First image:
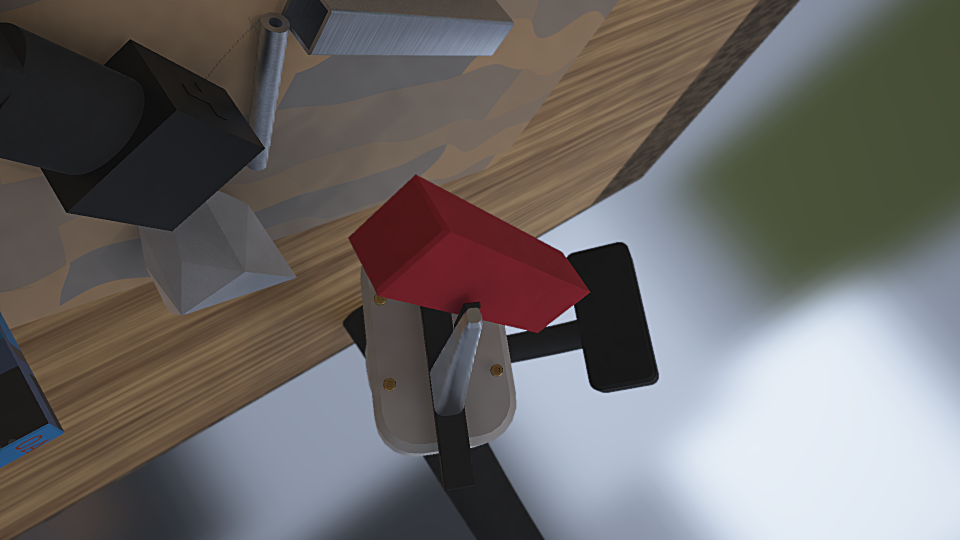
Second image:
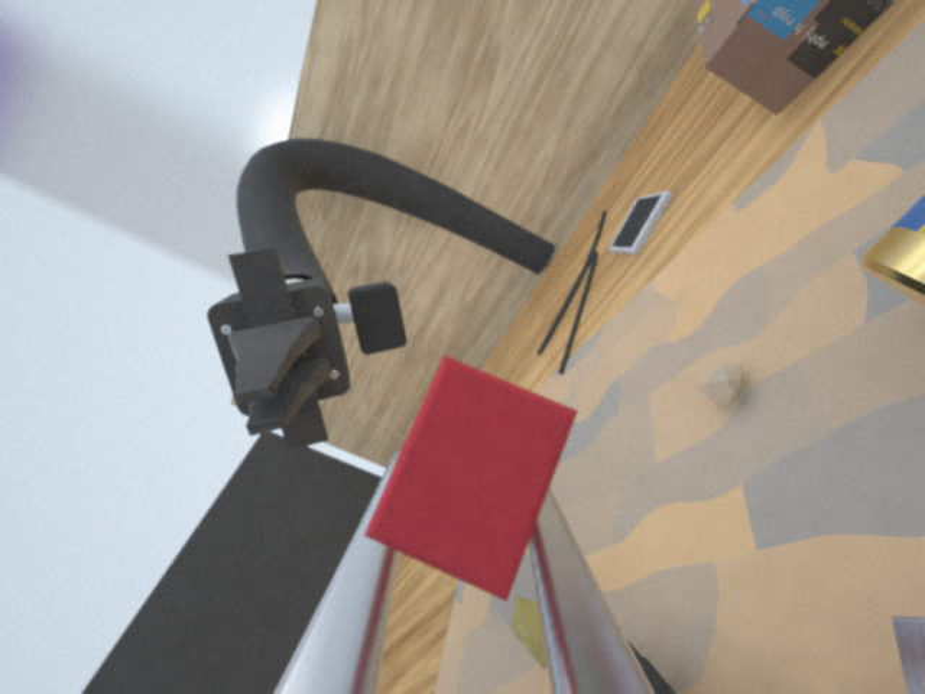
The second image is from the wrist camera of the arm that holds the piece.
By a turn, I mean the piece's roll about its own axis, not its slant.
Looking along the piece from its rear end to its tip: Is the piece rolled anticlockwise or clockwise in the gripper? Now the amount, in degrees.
23° clockwise
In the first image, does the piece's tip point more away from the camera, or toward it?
Toward
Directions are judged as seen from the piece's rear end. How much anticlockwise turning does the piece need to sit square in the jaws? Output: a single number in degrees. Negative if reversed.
23
